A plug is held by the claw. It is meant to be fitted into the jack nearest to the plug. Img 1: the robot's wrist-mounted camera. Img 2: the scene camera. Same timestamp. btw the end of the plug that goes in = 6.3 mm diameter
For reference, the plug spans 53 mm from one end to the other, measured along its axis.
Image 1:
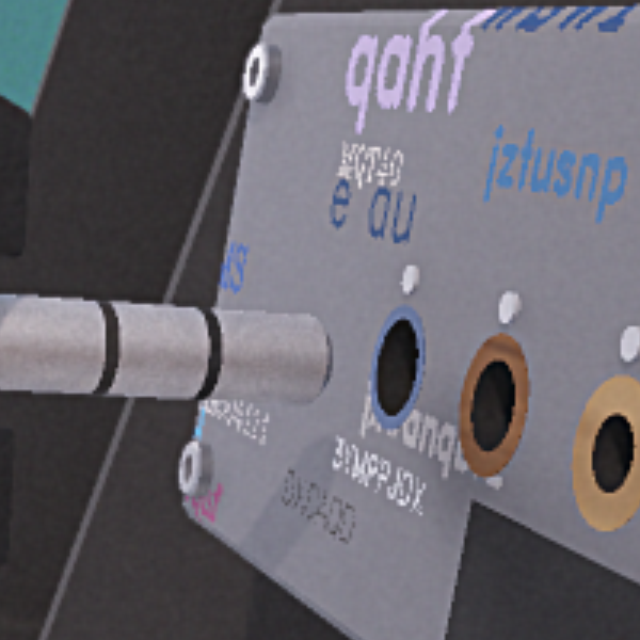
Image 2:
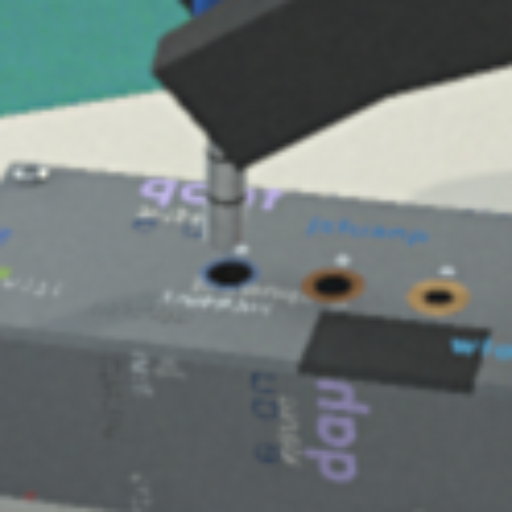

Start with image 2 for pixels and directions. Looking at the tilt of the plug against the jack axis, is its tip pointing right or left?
Left
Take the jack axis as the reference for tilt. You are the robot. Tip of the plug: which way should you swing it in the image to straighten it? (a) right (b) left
a
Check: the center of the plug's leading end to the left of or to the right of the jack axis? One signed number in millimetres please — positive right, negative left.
-0.6
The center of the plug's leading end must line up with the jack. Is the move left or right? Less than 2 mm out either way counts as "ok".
ok
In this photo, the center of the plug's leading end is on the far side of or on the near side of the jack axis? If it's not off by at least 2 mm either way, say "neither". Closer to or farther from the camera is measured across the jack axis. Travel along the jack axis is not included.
neither
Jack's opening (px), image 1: (397, 367)
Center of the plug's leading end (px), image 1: (319, 361)
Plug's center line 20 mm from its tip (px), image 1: (55, 345)
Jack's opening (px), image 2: (229, 273)
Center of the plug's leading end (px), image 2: (224, 241)
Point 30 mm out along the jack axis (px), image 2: (220, 101)
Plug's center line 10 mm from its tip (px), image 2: (226, 187)
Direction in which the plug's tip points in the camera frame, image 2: [-0.01, 0.82, 0.58]
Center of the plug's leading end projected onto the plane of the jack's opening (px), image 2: (225, 274)
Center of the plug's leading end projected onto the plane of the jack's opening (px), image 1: (393, 371)
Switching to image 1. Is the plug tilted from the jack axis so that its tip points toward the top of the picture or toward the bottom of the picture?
Up
